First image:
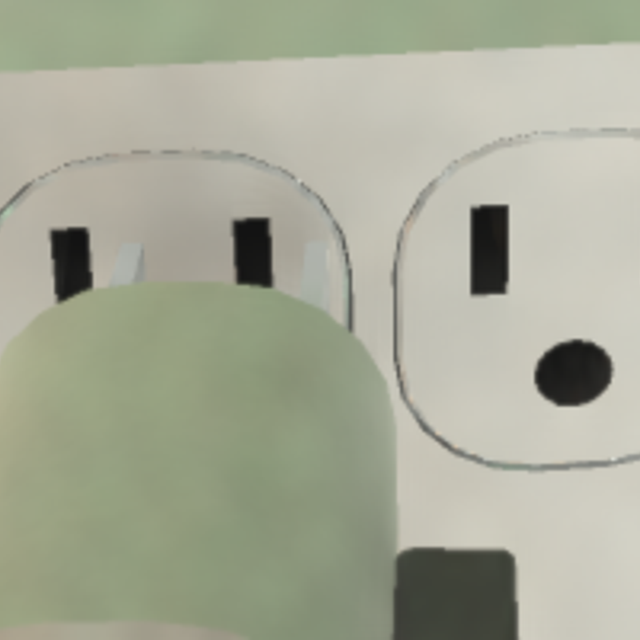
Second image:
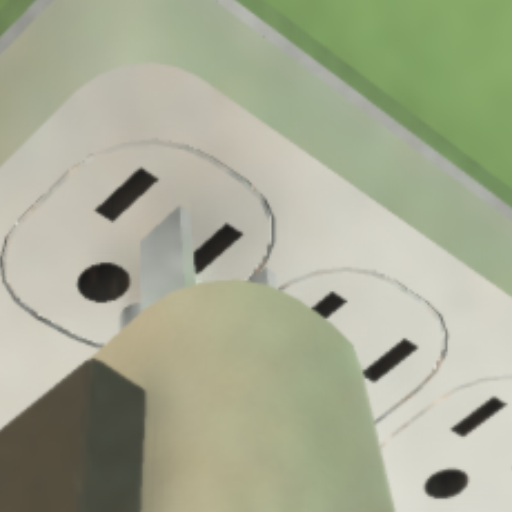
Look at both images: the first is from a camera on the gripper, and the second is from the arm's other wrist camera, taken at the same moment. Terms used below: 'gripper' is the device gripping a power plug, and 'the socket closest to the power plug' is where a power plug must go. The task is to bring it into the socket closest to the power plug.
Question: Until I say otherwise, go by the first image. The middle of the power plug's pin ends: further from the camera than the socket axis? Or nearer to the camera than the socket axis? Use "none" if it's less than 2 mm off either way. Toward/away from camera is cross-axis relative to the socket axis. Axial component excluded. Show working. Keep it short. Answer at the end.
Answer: The first image: tip at [230, 341], socket at [167, 330]
The second image: tip at [176, 284], socket at [138, 251]
Let g be the gap along the axis, d the offset away from the first image's camera, and s the offset to the right in the first image
s ≈ 4.5 mm
In the first image it looks 0.6 mm out along the axis: 0.57 g + 0.82 d - 0.02 s = 0.6
In the second image it looks 3.6 mm across the axis (right is positive): -0.78 d + 0.62 s = 3.6
Solving: g = 2.7 mm, d = -1.0 mm
Answer: none
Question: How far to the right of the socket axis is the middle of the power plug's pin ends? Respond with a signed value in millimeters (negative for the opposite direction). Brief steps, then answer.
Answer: Tip at [230, 341], socket at [167, 330]
Gap along the axis ≈ 2.9 mm
Pushed straight in, it lands at [230, 318]
Its miss has a component of 62.9 px to the right
Scale that way ≈ 14.0 px/mm
Offset = 62.9 / 14.0 = 4.5 mm
Answer: 4.5
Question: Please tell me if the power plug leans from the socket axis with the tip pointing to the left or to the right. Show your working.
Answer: Tip at [230, 341]
20 mm back along its center line: [196, 535]
If it were straight, that would be at [228, 536]
The difference has a component of 31.8 px to the left
At about 16.65 px/mm, that's 31.8 / 16.65 = 1.9 mm
Its tail end leans asin(1.9 / 20) = 5° that way, so its tip points to the right
Answer: right
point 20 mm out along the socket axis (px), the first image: [155, 518]
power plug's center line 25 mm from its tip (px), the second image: [187, 463]
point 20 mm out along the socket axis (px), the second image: [155, 393]
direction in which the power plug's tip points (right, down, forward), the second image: [-0.05, -0.45, 0.89]
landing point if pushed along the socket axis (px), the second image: [173, 265]
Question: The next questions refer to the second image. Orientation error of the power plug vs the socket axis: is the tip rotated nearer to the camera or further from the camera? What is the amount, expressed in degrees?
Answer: further, 4°
